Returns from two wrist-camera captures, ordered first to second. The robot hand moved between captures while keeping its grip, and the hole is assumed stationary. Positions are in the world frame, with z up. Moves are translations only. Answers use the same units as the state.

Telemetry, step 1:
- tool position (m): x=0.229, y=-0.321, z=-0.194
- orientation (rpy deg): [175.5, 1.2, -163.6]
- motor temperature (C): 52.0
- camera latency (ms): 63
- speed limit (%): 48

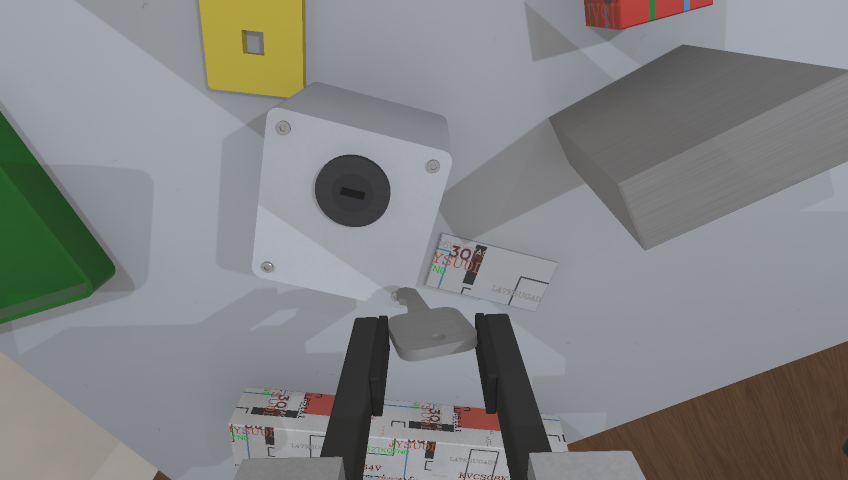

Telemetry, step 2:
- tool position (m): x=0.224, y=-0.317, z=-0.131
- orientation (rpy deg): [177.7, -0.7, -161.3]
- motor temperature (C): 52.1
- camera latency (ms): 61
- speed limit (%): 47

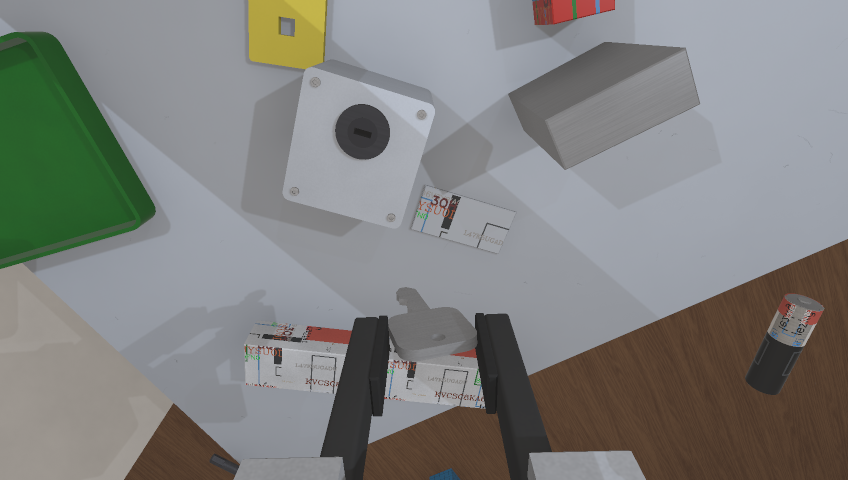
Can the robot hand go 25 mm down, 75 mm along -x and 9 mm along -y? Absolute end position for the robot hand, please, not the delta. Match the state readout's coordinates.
x=0.149, y=-0.326, z=-0.156

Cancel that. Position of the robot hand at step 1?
x=0.229, y=-0.321, z=-0.194
